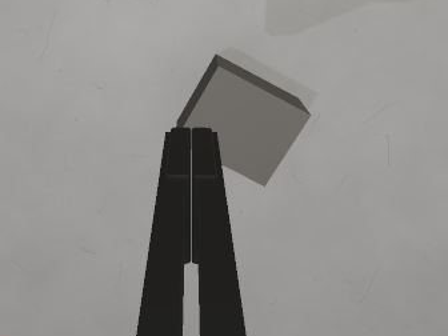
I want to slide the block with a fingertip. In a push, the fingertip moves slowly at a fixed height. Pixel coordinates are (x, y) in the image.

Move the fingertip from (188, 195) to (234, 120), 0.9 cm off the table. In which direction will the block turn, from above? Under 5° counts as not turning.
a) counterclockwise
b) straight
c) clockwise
b
